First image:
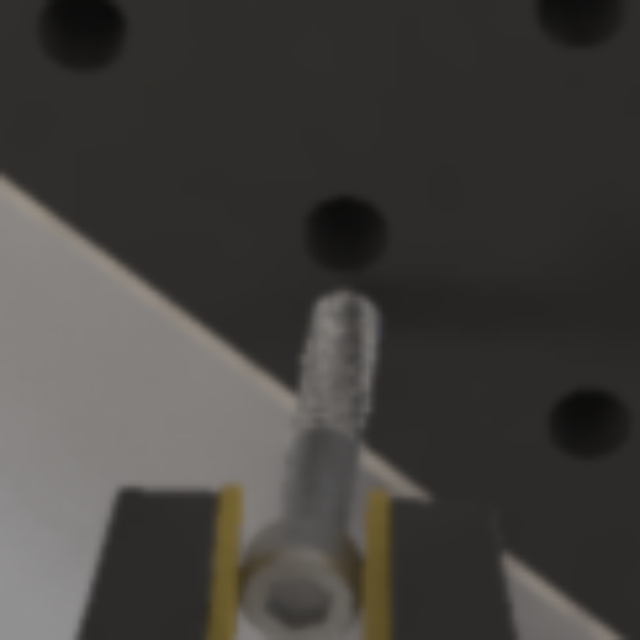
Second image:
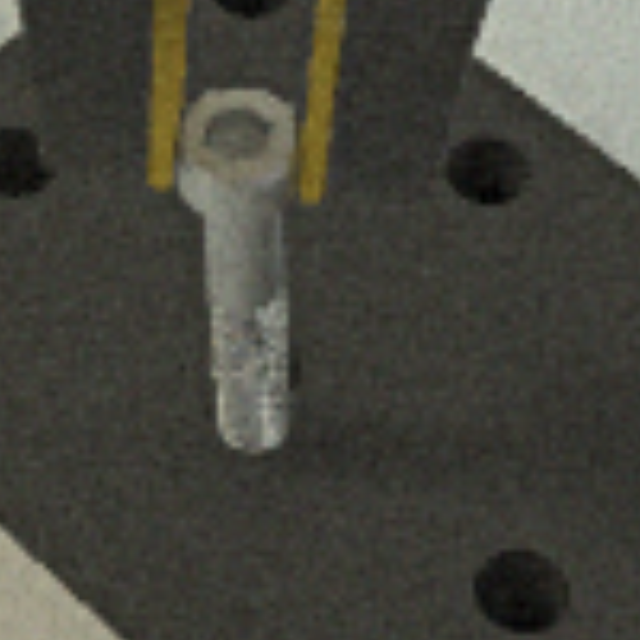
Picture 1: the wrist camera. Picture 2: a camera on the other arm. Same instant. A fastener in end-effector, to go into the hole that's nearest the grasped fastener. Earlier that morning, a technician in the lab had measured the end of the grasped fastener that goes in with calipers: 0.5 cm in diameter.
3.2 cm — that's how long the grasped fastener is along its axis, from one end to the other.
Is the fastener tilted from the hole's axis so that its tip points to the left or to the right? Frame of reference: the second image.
Right

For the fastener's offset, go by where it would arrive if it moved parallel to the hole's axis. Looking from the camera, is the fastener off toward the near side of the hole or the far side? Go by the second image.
Near side
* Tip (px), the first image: [345, 320]
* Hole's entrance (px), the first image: [345, 234]
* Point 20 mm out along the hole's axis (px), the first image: [342, 391]
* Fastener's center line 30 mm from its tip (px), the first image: [302, 580]
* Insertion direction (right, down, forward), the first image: [0.01, -0.42, 0.91]
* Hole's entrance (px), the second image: [256, 365]
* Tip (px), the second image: [254, 422]
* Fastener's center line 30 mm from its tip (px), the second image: [239, 156]
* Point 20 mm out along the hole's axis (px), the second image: [272, 197]
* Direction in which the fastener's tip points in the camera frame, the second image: [0.01, 0.61, 0.79]
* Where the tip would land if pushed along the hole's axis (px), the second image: [253, 438]
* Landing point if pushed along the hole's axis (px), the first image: [346, 304]
